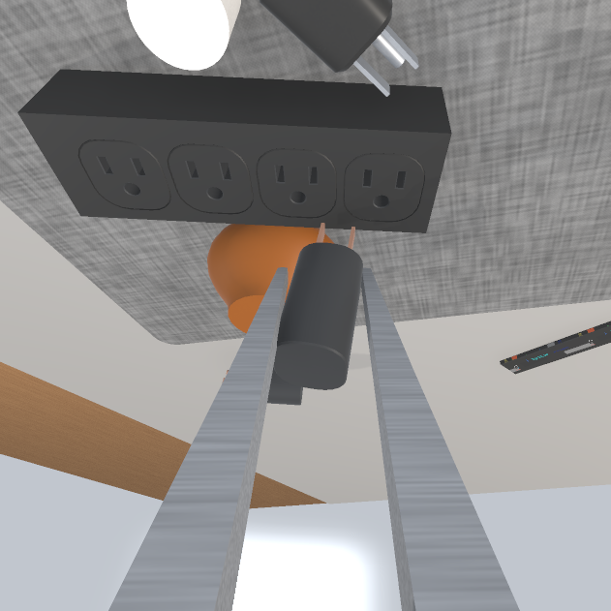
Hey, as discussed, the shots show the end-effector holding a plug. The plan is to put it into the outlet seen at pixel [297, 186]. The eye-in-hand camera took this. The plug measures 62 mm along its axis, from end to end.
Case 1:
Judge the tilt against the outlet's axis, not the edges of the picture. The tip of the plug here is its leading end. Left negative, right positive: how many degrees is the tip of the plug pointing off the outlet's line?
6°

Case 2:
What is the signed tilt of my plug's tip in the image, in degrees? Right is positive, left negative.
6°

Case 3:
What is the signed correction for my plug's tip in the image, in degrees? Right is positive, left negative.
-6°

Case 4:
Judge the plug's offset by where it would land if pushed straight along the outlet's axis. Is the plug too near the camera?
No

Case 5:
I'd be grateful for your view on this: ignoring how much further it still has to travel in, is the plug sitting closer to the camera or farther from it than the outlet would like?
farther

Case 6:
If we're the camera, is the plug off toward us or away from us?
away from us

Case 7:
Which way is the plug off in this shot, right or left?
It's off to the right.
